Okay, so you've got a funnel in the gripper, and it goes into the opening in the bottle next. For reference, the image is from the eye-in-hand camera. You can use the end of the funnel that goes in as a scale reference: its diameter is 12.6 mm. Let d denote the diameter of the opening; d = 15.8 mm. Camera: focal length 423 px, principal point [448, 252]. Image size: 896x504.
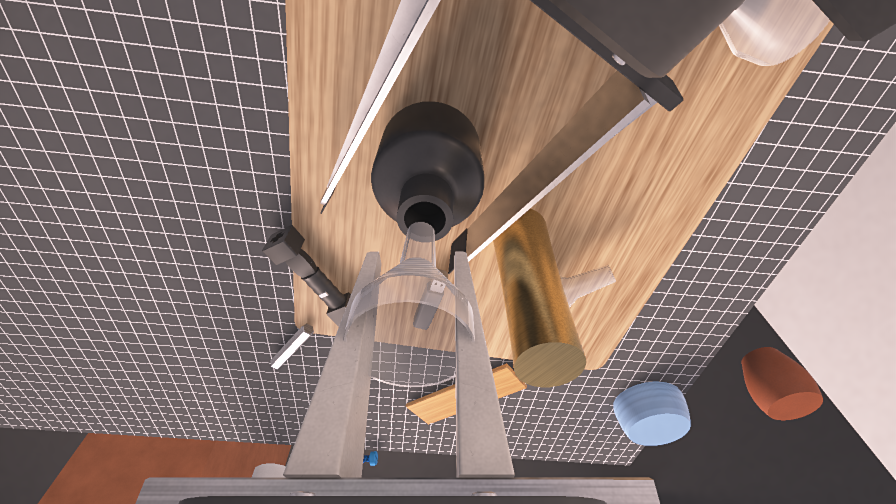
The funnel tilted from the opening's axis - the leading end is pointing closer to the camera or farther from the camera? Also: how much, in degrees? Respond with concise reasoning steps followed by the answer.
If it were straight, the funnel would be seen about 35° from end-on
It's seen about 35° from end-on
Its rear end leans 35 - 35 = 0°
Answer: 0°
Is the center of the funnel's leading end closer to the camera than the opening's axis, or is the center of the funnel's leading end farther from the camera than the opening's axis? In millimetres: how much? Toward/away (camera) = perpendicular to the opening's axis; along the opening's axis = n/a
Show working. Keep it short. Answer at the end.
Leading end at [421, 233], opening at [424, 219]
Gap along the axis ≈ 5.8 mm
Pushed straight in, it lands at [421, 224]
Its miss has a component of 5.2 px farther from the camera
Scale that way ≈ 2.21 px/mm
Offset = 5.2 / 2.21 = 2.4 mm
Answer: 2.4 mm farther
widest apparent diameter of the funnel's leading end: 27 px
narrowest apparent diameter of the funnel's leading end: 22 px
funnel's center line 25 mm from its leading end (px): [416, 277]
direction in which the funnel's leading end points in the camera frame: [0.01, -0.61, 0.80]
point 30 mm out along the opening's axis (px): [420, 271]
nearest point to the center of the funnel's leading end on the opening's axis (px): [424, 228]
